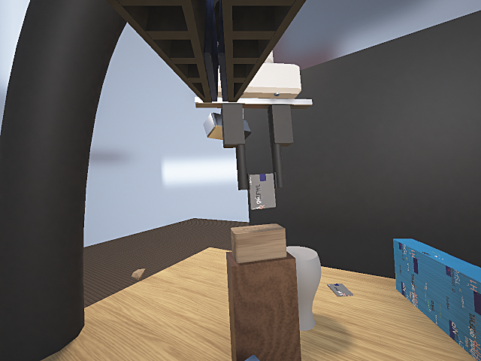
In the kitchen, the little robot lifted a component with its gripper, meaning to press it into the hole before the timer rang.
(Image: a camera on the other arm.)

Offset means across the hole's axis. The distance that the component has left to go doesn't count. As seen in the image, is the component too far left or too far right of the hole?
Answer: Too far right

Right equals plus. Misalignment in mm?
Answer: 8.1 mm
